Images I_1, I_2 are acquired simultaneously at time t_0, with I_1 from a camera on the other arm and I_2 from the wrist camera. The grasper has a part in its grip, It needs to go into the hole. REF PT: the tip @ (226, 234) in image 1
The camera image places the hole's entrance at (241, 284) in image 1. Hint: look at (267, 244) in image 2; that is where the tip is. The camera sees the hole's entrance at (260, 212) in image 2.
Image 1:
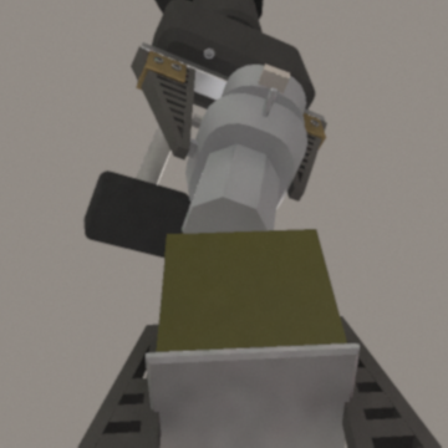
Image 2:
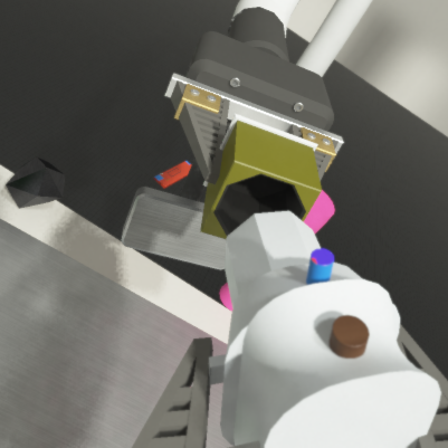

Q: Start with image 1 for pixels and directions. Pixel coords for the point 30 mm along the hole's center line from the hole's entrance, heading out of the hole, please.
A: (235, 201)

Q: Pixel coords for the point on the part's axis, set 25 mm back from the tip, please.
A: (238, 184)

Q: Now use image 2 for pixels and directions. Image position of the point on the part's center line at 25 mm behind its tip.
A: (290, 315)

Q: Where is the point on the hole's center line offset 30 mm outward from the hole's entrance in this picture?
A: (261, 275)

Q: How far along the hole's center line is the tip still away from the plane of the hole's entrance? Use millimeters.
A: 29.0 mm

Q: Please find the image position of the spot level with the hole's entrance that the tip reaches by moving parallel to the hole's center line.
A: (265, 186)

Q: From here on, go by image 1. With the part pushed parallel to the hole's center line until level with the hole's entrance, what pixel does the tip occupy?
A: (230, 318)

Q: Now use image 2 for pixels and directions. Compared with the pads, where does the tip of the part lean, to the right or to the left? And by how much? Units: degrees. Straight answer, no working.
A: 11 degrees left

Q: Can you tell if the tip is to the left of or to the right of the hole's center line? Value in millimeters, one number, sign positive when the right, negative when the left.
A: 2.2

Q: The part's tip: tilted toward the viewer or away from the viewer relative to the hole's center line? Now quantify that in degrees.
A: 2 degrees toward

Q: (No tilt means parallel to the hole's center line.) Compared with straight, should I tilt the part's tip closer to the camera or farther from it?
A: Farther from the camera.

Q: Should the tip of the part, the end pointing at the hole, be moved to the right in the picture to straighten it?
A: Yes

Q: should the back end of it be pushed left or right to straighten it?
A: left

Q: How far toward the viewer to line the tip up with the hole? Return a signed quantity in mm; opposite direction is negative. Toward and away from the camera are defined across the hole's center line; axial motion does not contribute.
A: -11.1

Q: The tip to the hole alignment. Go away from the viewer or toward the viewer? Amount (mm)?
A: 11.1 mm away

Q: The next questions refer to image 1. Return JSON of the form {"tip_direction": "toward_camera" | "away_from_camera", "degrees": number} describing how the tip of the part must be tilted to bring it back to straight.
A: {"tip_direction": "away_from_camera", "degrees": 4}

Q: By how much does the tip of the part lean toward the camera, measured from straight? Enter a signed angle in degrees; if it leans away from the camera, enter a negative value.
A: 4°

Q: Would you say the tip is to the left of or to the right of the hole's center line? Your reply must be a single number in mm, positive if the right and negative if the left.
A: -3.1
